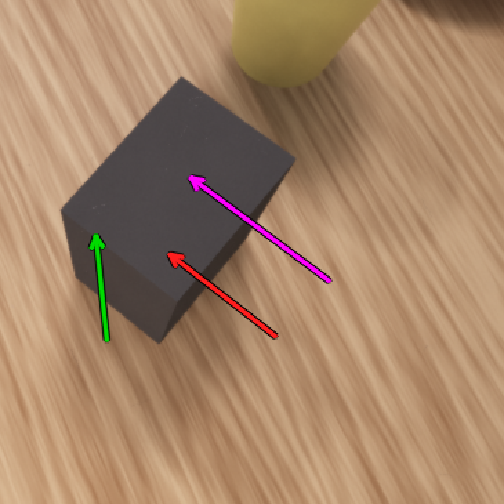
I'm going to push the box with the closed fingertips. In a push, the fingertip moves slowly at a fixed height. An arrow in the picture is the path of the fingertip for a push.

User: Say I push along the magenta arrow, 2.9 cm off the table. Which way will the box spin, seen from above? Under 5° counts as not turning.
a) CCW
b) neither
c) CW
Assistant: a
